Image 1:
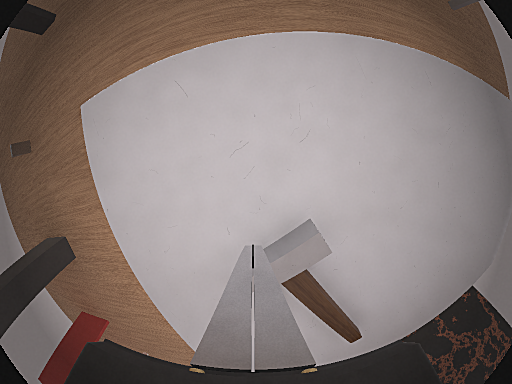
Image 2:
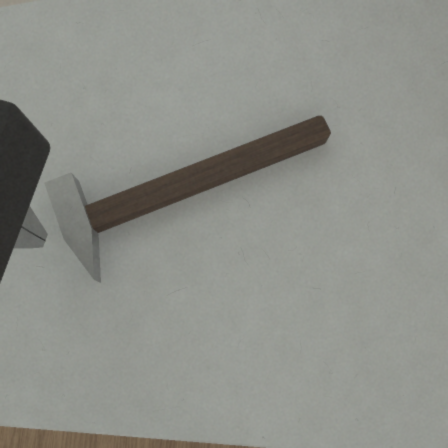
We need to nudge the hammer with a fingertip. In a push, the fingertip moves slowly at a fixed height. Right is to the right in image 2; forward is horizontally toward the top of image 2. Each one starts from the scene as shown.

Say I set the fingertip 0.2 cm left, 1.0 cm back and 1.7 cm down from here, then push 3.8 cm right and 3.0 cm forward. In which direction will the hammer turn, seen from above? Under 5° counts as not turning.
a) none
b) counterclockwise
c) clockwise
a

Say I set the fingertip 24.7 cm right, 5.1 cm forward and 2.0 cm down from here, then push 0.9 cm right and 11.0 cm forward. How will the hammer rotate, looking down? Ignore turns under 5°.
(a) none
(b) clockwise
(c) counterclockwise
c

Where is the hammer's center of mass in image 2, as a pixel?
[94, 214]

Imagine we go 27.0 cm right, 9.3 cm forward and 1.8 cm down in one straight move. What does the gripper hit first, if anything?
The hammer

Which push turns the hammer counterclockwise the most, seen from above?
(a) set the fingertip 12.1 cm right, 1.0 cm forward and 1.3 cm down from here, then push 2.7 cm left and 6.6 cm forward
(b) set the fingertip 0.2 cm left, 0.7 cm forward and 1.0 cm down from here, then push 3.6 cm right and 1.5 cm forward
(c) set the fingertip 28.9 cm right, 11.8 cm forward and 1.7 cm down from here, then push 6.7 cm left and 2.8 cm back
(a)

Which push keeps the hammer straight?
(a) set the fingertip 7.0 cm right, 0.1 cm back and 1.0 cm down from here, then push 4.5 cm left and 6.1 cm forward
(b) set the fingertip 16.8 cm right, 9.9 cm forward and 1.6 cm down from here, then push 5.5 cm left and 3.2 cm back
(b)

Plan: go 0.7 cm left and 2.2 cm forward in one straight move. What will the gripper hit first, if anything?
Nothing

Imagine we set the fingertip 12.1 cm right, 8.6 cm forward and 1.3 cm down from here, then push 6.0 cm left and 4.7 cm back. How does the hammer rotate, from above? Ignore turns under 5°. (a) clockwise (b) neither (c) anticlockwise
a

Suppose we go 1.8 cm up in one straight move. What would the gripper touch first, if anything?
Nothing

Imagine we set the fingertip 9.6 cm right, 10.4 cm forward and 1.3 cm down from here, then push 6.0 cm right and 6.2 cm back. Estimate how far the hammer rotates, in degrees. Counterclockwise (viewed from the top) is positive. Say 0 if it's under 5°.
-21
